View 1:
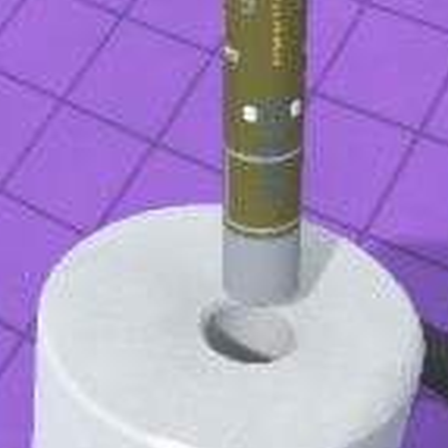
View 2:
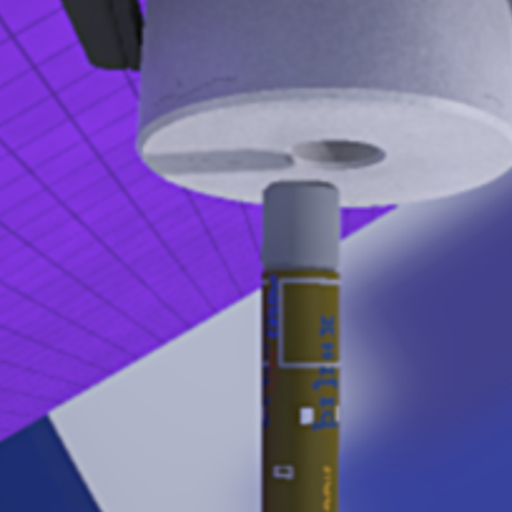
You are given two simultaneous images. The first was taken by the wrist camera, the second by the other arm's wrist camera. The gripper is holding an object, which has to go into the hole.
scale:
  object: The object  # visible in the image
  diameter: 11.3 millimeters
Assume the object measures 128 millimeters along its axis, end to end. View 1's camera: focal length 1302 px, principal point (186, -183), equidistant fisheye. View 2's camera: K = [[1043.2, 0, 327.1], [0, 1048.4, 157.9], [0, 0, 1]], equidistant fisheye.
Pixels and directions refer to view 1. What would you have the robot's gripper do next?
Tilt the object's back end 6° right and 3° toward the camera, pivoting on its leading end. Move the object 5.2 mm toward the camera. Then push it straight in.
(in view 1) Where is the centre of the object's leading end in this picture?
(260, 287)
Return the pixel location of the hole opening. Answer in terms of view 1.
(250, 328)
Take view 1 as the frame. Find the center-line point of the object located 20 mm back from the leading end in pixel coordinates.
(262, 174)
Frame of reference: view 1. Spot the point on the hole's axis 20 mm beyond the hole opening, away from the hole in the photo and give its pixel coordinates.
(267, 223)
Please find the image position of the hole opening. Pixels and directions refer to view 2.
(334, 155)
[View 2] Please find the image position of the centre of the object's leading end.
(300, 184)
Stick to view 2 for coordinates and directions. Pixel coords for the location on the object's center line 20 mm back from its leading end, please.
(300, 322)
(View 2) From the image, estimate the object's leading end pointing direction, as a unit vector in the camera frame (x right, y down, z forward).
[0.00, -0.99, 0.17]
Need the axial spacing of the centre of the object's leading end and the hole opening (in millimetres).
3.8 mm
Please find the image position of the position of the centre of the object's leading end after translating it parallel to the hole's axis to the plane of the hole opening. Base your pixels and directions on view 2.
(301, 159)
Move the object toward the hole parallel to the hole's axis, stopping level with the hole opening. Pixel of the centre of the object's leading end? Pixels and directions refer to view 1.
(257, 306)
